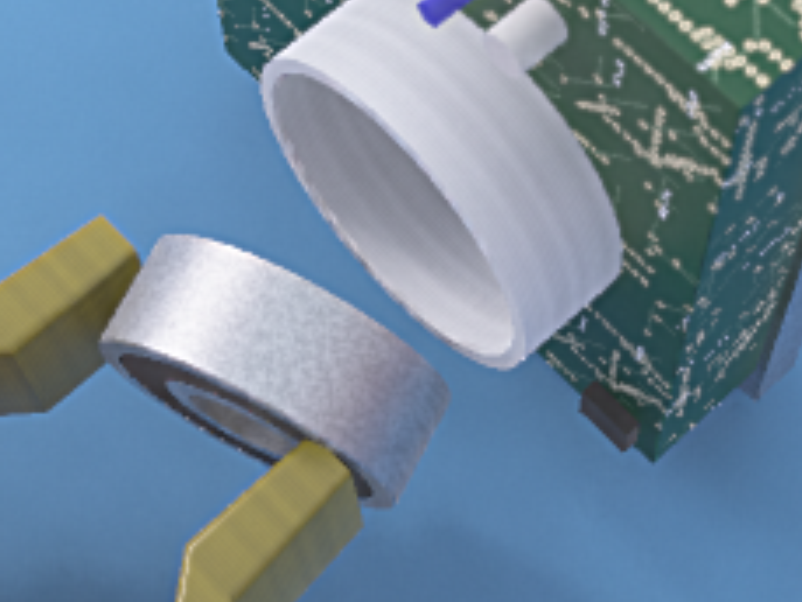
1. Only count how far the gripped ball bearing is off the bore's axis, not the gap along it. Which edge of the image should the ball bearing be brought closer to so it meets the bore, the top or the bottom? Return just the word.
top

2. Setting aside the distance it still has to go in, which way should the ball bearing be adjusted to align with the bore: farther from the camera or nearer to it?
Nearer

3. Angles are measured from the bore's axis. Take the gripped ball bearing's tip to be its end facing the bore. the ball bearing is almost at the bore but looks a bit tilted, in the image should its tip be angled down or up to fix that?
its tip should be angled down.

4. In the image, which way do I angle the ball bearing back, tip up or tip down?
Tip down
